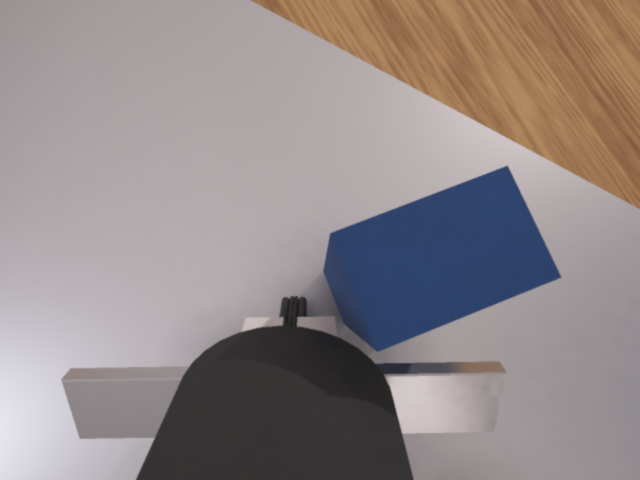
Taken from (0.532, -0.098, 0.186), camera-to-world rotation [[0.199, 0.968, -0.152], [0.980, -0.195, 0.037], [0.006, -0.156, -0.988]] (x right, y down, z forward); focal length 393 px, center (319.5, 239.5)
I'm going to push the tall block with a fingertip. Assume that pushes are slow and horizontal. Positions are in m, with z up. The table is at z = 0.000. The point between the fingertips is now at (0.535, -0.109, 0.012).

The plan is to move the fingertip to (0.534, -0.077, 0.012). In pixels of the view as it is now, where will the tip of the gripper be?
(366, 297)

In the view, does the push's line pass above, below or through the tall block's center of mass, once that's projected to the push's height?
Below it

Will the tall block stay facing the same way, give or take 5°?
No
